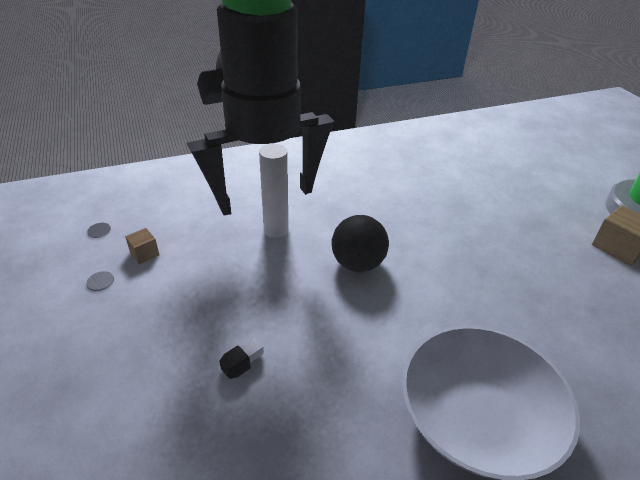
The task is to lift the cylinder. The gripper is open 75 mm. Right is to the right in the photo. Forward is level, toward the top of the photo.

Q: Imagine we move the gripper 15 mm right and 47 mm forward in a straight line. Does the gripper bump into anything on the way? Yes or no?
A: No
